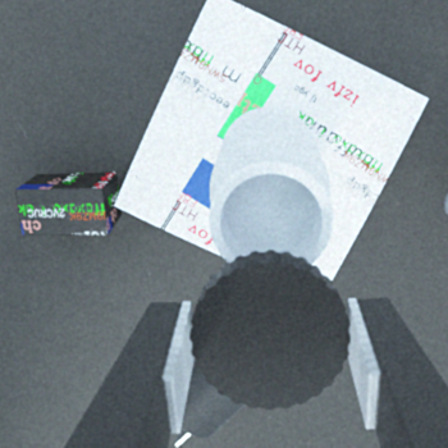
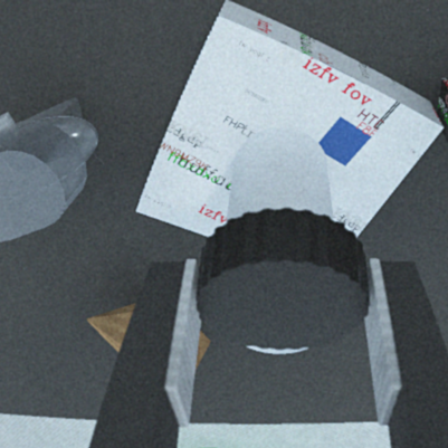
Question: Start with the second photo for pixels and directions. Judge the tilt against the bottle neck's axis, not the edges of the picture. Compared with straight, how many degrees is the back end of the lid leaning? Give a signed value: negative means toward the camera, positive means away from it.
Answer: +10°
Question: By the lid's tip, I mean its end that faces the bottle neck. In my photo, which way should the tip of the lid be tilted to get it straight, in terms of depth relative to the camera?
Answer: Away from the camera
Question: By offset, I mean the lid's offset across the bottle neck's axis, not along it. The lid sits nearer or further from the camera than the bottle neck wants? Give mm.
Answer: Nearer, 23.1 mm.
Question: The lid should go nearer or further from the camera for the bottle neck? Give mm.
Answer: Further, 23.1 mm.
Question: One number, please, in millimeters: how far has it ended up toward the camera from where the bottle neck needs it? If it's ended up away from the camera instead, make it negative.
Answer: +23.1 mm
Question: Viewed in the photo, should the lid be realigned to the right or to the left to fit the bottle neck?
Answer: Left
